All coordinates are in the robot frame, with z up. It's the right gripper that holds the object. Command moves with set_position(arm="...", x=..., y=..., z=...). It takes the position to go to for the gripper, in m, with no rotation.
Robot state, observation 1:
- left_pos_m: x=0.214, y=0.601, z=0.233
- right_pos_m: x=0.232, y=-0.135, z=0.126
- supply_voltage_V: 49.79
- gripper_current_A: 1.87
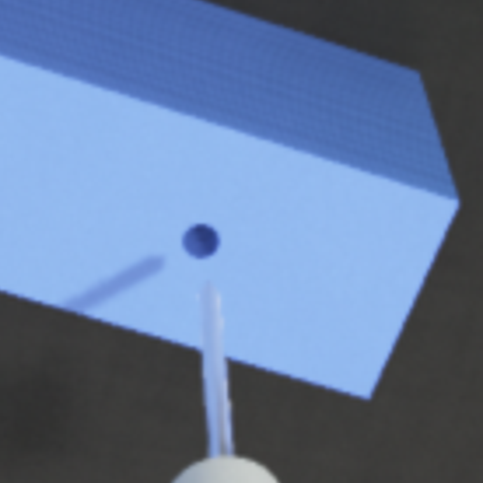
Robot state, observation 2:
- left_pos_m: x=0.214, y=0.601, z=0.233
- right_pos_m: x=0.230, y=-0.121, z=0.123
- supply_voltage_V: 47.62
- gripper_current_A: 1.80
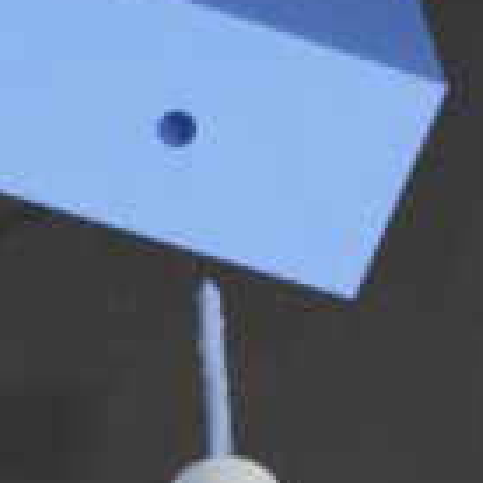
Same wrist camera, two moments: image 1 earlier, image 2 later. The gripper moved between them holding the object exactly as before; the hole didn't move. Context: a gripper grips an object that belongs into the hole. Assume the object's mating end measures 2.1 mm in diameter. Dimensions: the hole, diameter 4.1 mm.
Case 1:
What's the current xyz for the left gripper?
x=0.214, y=0.601, z=0.233
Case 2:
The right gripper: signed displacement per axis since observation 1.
x=-0.002, y=0.014, z=-0.003
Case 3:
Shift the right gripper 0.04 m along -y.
set_position(arm="right", x=0.230, y=-0.161, z=0.123)
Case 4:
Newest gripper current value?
1.80 A
